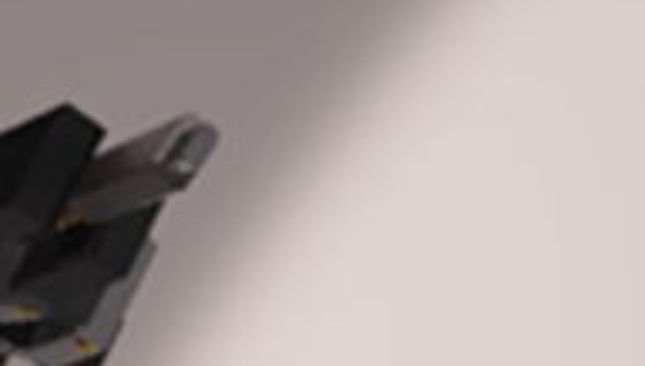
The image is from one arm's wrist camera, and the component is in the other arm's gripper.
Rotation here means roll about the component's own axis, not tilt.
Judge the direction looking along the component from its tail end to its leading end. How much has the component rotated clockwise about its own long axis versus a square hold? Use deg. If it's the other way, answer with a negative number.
-8
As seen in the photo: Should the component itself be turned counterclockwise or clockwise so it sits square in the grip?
counterclockwise
